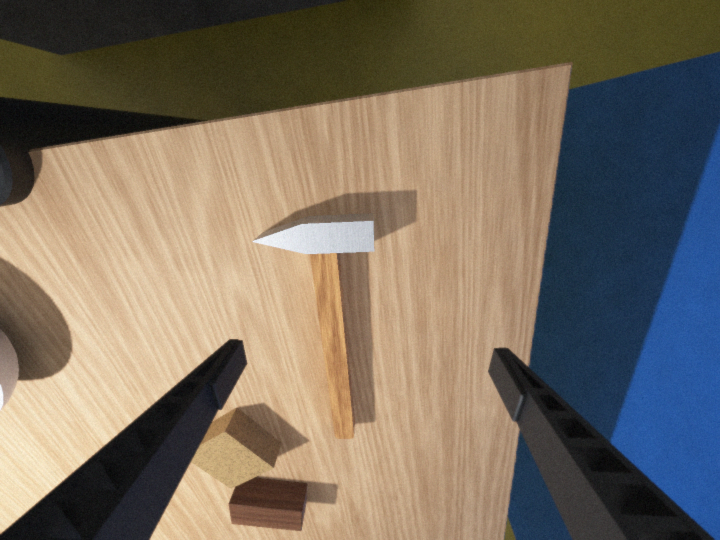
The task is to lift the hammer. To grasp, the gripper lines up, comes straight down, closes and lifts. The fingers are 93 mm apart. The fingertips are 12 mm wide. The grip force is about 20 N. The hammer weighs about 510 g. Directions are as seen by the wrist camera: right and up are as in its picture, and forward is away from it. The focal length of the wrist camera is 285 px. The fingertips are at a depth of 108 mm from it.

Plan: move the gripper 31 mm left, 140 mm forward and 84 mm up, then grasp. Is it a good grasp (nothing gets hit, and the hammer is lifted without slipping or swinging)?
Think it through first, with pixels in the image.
Open fingertips: [274, 209] and [380, 211]
Their height above the table: 6 mm
Way in: clear.
The fingers overlap it by 21 mm from their tips.
They meet a corner or a slope.
That's too steep for friction to hold.
Answer: No.

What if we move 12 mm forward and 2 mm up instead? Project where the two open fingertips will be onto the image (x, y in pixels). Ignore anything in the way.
[257, 338] and [476, 345]

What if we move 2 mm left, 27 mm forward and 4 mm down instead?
[264, 344] and [460, 350]

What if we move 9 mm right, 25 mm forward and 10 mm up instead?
[285, 315] and [484, 321]

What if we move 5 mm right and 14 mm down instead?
[259, 387] and [504, 396]
